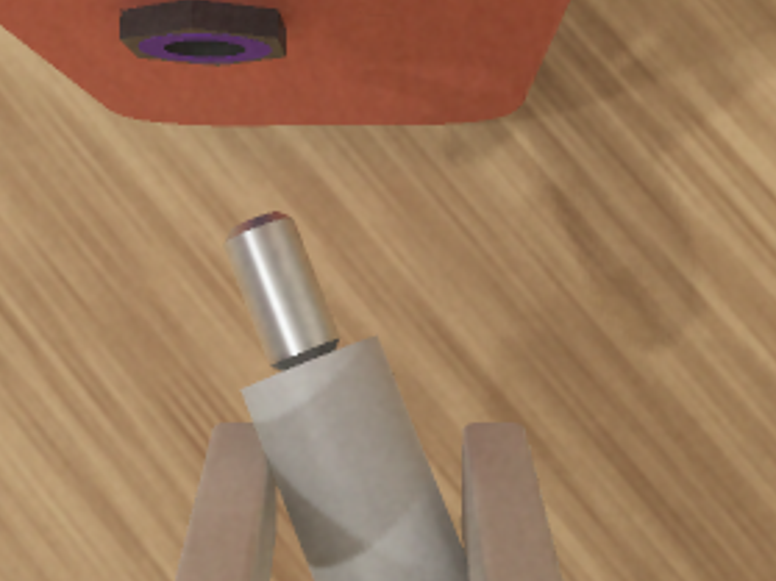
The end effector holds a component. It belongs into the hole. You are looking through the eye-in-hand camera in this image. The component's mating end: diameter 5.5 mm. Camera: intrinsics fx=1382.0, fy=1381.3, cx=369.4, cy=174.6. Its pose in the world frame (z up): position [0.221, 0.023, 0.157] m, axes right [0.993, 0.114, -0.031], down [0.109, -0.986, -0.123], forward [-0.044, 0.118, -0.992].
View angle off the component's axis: 83°
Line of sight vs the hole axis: 78°
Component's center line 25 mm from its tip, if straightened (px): x=250, y=573
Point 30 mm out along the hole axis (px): x=198, y=458
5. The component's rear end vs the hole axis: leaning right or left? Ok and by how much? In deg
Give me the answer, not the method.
Right, 22°
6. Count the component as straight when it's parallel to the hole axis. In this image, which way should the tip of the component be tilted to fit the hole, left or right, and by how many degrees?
Right, 22 degrees
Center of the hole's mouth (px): x=205, y=48
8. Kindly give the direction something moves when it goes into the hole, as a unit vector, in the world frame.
[-0.11, 0.99, 0.00]
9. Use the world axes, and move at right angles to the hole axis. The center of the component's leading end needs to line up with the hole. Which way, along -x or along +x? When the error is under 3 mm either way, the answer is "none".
-x
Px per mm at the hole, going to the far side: 2.9
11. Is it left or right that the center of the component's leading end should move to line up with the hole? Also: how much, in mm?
Left, 3.8 mm
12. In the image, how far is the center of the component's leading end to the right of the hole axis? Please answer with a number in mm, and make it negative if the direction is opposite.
3.8
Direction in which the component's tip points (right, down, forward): [-0.37, -0.92, 0.13]
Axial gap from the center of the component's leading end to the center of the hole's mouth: 12.9 mm
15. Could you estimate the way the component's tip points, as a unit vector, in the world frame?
[-0.48, 0.88, 0.00]
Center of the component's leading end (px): x=254, y=221
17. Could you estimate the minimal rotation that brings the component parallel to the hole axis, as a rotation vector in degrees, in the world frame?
[0, 0, -22]
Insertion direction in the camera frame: [0.00, -0.99, 0.12]
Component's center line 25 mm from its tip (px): x=382, y=548
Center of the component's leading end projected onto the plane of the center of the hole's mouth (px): x=256, y=47
